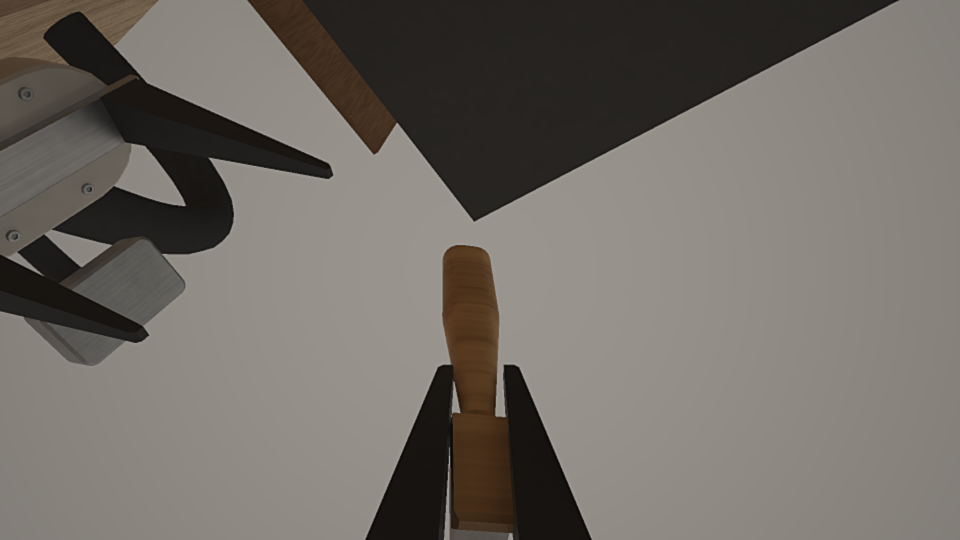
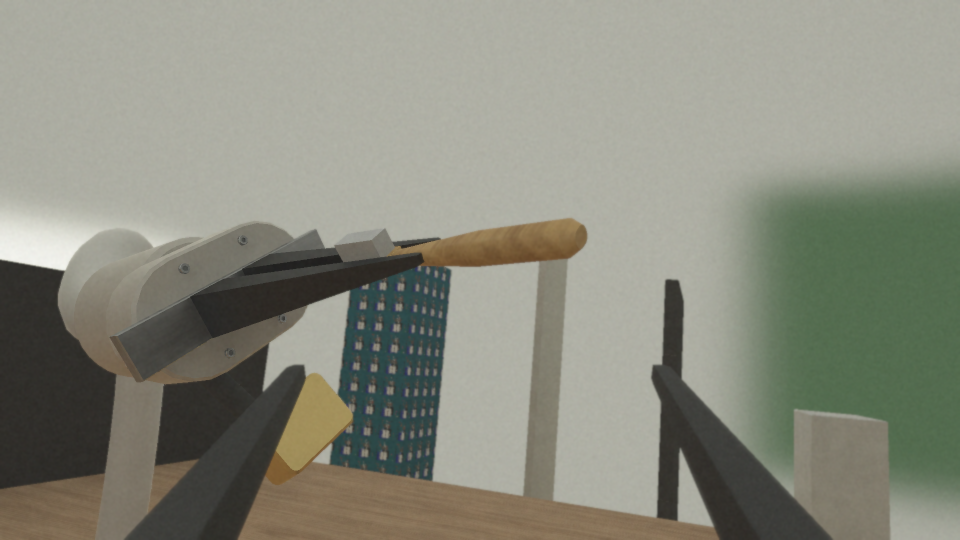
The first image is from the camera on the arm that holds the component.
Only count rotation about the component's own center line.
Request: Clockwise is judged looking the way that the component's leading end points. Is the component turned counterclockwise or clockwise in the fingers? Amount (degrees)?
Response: clockwise, 9 degrees
